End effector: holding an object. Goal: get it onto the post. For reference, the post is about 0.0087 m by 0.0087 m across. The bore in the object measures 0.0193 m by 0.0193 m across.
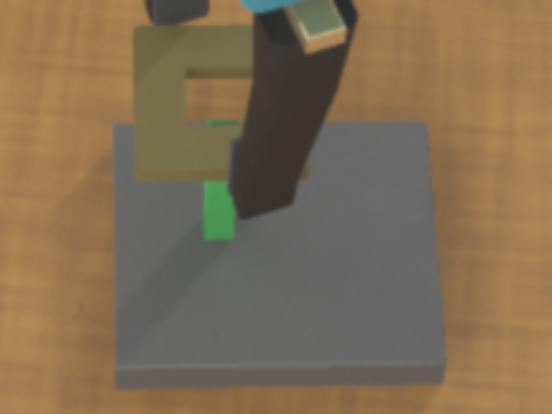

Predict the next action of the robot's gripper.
It's lined up and straight, so slide it straight on.
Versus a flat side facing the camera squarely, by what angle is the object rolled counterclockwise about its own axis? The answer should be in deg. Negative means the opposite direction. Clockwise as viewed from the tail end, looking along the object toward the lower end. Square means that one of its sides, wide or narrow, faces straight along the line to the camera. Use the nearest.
+4
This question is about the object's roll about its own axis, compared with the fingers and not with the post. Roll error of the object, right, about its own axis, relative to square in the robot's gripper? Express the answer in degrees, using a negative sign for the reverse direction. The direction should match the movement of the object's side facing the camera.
-19
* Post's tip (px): (223, 130)
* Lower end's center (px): (219, 107)
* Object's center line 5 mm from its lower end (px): (220, 97)
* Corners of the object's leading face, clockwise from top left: (132, 37), (302, 36), (310, 180), (134, 182)
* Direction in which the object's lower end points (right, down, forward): [-0.04, 0.50, 0.87]
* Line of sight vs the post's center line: 33°
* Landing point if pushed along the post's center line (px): (219, 124)
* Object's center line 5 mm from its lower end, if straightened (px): (220, 97)
